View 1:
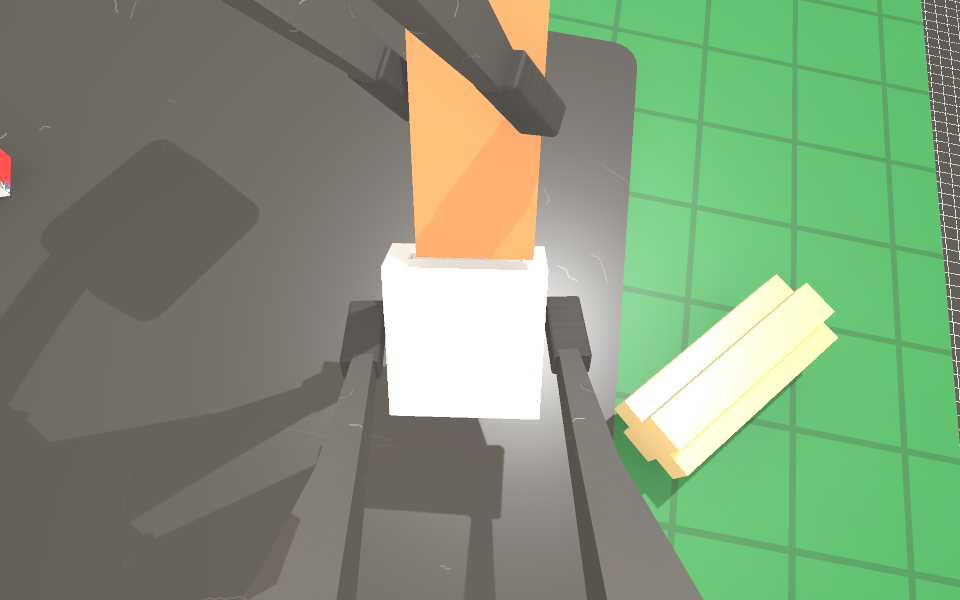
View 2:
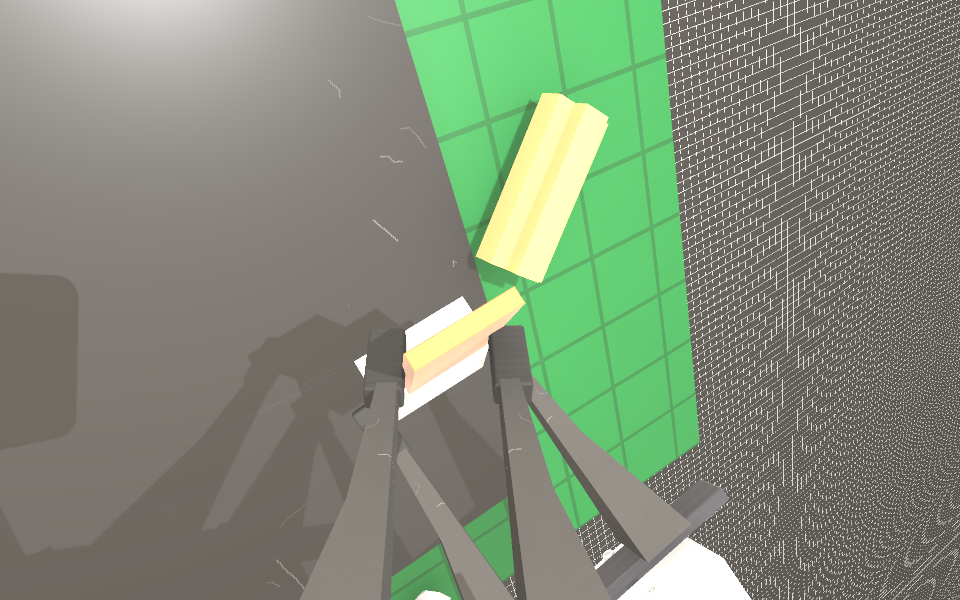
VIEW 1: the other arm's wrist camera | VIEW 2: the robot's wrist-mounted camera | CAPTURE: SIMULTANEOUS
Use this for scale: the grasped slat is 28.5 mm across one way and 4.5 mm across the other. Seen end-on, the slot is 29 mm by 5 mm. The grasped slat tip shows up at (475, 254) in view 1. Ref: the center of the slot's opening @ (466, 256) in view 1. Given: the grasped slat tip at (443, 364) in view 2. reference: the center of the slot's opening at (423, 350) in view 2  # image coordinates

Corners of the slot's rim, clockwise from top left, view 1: (412, 251), (521, 254), (522, 261), (409, 258)
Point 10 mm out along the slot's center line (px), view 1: (466, 219)
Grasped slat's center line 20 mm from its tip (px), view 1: (475, 176)
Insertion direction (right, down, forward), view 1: [-0.02, 0.90, 0.43]
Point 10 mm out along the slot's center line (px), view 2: (422, 342)
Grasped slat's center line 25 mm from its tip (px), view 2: (450, 353)
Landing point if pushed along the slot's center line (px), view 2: (443, 366)
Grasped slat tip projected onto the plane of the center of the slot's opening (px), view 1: (475, 268)

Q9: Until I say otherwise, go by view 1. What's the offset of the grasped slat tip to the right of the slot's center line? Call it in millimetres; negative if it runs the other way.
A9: 2

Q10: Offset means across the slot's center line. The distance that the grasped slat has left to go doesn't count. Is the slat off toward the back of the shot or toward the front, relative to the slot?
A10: Toward the front

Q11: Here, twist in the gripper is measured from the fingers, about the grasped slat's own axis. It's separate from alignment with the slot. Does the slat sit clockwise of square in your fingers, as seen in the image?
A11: No

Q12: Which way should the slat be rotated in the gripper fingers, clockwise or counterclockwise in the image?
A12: Clockwise

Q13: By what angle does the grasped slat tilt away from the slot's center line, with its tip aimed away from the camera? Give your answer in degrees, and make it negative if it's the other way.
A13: 7

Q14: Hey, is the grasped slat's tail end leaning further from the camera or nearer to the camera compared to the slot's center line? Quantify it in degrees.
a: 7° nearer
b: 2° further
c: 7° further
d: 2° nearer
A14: a

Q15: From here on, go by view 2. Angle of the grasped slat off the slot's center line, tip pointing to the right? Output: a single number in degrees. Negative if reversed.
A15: -4

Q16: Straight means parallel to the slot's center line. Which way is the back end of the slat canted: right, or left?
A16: It's canted right.
